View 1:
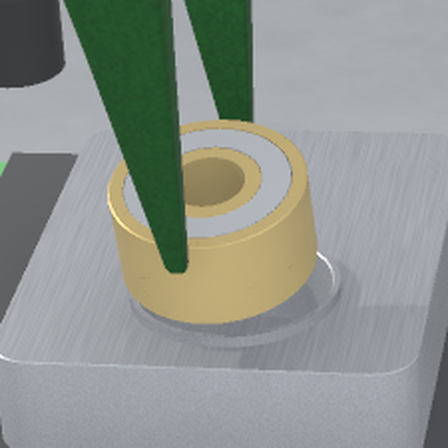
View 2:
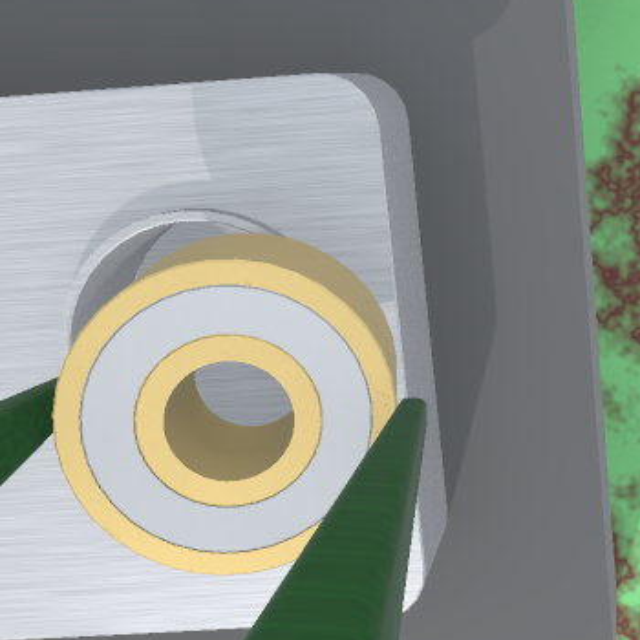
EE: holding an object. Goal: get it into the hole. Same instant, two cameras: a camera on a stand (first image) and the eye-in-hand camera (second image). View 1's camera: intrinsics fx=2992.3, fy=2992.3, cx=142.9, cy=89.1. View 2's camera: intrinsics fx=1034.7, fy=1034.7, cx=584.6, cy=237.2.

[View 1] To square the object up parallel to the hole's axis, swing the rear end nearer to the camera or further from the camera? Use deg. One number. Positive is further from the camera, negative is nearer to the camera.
11

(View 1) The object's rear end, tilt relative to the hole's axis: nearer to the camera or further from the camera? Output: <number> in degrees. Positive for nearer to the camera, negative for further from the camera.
11

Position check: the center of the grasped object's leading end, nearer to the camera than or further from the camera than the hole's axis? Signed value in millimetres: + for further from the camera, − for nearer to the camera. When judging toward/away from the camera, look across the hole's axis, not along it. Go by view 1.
-12.6

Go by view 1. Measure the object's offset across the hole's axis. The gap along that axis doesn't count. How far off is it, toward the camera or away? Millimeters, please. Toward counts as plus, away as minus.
+12.6 mm

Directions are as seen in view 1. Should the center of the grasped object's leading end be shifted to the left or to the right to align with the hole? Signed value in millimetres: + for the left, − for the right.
-2.8

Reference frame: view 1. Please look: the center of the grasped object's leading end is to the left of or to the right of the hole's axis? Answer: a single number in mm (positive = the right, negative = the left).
-2.8

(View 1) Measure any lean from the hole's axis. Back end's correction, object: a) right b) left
a

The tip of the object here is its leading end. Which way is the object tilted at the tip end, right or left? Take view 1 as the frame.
Right
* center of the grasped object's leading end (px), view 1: (219, 256)
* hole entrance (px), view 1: (234, 282)
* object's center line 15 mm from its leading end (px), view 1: (210, 202)
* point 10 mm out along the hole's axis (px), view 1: (231, 241)
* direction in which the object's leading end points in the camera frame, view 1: [0.14, 0.79, 0.60]
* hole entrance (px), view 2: (201, 353)
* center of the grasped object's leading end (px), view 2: (251, 374)
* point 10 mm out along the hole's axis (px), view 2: (174, 371)
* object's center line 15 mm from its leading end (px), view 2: (236, 407)
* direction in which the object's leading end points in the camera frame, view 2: [-0.18, -0.16, 0.97]
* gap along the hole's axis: 13.6 mm
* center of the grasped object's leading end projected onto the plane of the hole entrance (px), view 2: (282, 349)
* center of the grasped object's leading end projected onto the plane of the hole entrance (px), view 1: (223, 313)
